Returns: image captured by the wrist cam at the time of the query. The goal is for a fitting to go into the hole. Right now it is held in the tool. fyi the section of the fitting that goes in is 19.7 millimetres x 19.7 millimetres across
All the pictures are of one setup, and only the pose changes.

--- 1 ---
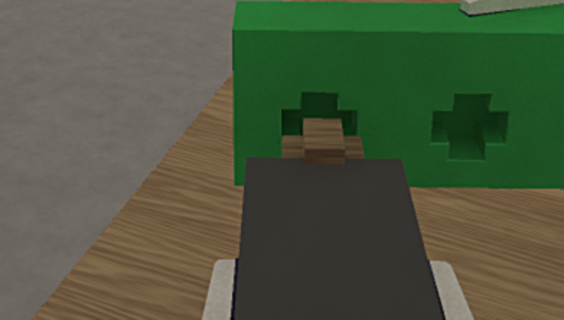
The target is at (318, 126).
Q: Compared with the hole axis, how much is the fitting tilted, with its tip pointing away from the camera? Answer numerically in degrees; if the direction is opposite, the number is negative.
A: 0
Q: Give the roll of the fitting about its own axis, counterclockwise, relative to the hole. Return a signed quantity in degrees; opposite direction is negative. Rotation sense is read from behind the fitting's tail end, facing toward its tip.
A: 0
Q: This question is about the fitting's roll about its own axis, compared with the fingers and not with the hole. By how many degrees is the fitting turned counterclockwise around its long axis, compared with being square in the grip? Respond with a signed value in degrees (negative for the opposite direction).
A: 0
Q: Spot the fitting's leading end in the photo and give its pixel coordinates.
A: (320, 150)
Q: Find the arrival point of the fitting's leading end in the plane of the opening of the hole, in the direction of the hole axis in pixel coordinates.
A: (318, 126)
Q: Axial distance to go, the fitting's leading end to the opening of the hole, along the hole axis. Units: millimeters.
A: 11.9 mm

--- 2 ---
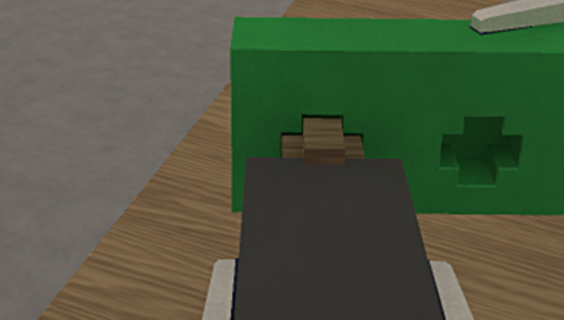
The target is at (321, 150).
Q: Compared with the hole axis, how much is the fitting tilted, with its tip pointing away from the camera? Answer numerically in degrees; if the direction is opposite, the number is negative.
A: 0
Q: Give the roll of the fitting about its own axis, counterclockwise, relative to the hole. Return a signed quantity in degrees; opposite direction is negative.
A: 0
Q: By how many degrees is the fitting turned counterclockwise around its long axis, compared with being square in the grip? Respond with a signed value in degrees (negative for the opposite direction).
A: 0
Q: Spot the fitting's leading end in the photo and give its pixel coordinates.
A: (320, 150)
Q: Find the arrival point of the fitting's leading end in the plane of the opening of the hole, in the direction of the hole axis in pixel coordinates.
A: (320, 150)
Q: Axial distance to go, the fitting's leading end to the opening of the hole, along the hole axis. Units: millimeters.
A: 0.2 mm

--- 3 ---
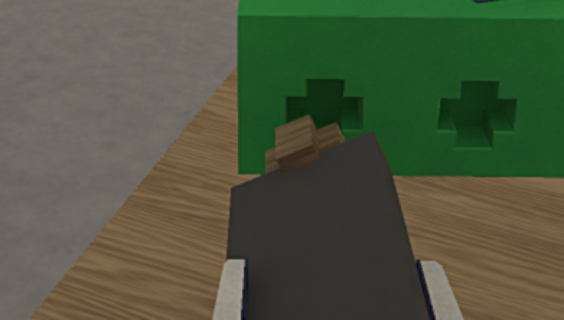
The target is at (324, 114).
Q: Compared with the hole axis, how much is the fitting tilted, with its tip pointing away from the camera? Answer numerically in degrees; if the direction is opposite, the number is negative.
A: 0
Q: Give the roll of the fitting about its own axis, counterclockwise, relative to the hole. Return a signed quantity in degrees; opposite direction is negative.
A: +25
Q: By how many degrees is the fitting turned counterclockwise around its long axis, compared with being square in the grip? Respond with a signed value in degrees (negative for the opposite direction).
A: +25
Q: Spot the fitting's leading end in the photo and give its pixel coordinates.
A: (308, 150)
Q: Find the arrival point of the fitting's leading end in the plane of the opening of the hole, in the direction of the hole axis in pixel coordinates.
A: (306, 128)
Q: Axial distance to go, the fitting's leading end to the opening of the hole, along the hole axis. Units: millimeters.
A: 10.6 mm

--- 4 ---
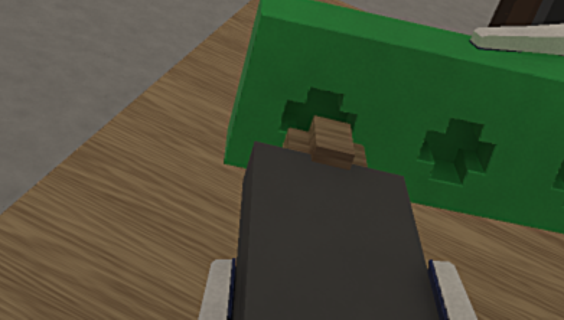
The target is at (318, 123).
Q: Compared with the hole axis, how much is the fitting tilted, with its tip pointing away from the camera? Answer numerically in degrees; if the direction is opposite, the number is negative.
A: -1
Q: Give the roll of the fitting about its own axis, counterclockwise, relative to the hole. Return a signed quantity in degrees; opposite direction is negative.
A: -2
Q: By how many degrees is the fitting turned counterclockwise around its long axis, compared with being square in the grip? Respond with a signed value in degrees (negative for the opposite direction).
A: -15
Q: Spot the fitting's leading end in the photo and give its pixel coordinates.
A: (320, 150)
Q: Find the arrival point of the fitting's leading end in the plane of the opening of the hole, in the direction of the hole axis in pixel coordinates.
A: (317, 112)
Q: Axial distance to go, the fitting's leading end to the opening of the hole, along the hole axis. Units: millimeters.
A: 19.8 mm

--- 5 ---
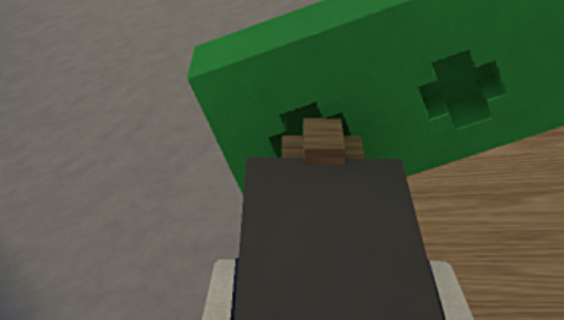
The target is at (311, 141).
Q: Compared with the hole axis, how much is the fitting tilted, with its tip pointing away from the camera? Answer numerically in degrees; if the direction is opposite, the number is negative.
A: -1
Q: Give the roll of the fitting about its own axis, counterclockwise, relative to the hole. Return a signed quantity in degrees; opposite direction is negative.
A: -22
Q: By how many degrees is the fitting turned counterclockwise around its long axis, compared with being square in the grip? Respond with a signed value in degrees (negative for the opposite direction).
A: 0
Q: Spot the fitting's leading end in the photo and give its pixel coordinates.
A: (320, 150)
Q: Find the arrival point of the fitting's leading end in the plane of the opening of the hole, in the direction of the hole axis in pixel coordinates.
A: (320, 142)
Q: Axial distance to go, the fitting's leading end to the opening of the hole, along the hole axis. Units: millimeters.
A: 3.9 mm

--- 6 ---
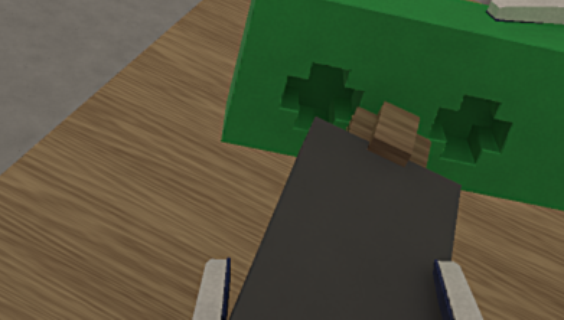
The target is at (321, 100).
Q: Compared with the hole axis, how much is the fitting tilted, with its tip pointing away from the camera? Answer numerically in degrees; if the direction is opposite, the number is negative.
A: -2
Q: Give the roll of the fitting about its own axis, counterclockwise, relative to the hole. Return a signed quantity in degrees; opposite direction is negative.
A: -6
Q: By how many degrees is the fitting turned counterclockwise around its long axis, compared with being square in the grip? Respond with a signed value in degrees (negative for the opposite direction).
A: -18
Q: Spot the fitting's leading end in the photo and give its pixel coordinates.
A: (387, 135)
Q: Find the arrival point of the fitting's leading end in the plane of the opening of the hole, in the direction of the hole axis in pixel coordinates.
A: (382, 111)
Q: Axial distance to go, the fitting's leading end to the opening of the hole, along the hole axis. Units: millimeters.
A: 10.8 mm

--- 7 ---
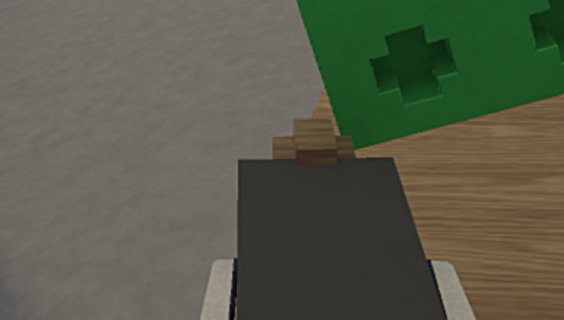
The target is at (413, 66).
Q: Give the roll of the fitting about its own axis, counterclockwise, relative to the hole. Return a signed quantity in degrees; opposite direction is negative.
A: -18
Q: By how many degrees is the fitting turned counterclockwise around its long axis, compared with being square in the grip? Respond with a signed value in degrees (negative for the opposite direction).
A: 0
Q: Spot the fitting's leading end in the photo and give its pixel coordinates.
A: (311, 151)
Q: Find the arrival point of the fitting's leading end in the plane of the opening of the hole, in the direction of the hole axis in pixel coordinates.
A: (310, 140)
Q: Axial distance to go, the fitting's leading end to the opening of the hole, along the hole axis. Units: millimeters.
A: 5.0 mm

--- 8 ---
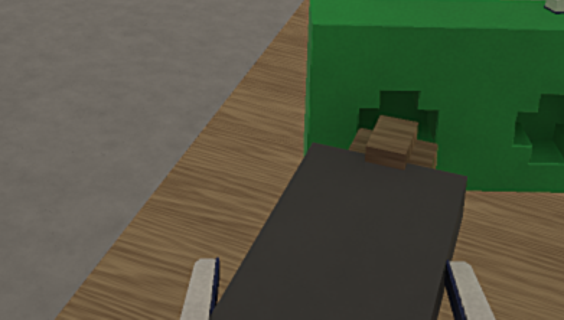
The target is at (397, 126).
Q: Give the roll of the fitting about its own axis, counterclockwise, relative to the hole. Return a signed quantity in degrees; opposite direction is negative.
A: +1
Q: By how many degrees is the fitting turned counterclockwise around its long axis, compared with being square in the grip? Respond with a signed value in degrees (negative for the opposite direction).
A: +1
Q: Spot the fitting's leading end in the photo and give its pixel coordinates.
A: (397, 150)
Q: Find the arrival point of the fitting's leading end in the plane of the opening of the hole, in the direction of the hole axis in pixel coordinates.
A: (393, 135)
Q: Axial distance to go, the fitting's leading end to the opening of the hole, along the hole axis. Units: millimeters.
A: 7.1 mm
